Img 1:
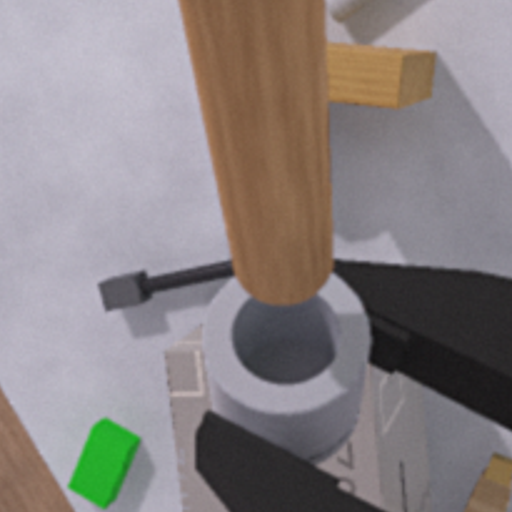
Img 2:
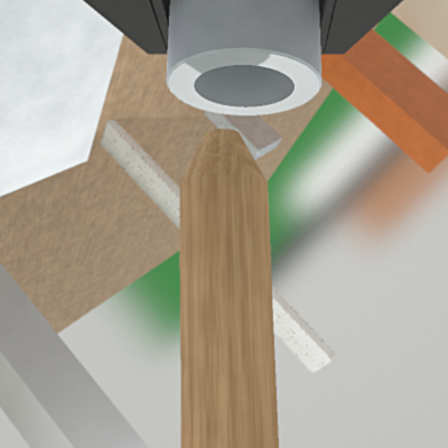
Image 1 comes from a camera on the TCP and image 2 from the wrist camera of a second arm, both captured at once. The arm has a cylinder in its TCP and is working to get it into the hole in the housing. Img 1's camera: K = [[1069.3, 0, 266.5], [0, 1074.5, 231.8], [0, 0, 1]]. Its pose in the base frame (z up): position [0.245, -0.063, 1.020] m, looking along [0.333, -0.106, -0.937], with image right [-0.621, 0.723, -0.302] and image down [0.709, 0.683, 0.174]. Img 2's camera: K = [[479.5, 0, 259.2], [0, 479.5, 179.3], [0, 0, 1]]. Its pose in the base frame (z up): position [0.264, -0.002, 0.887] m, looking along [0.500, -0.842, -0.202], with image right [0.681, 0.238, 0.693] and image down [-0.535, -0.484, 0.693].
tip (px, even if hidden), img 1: (286, 287)
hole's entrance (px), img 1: (286, 333)
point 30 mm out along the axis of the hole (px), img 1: (284, 242)
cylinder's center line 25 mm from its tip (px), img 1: (277, 207)
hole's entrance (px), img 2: (244, 88)
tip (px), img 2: (222, 134)
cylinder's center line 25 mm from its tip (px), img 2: (226, 273)
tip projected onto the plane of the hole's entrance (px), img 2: (223, 92)
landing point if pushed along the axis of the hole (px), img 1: (286, 310)
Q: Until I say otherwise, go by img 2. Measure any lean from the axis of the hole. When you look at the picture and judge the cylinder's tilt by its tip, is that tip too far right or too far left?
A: The tip is too far left.
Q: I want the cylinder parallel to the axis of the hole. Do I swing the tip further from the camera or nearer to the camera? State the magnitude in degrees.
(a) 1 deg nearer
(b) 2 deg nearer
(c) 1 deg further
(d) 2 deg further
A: d
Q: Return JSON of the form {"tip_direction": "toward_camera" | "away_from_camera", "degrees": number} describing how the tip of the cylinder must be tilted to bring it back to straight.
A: {"tip_direction": "away_from_camera", "degrees": 2}
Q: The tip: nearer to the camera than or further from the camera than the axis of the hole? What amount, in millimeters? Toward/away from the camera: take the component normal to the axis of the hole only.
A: 2.1 mm further
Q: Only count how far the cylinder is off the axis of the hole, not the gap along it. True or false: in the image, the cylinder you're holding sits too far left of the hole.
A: True
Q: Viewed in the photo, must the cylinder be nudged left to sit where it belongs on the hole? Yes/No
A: No
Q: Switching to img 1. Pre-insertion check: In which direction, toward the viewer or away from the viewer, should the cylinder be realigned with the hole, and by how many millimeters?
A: Toward the viewer, 4.4 mm
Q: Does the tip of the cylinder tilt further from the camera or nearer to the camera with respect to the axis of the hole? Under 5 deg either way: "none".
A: none
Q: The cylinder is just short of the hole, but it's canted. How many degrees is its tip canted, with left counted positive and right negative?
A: -3°
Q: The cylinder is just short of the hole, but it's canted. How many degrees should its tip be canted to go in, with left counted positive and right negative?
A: +3°
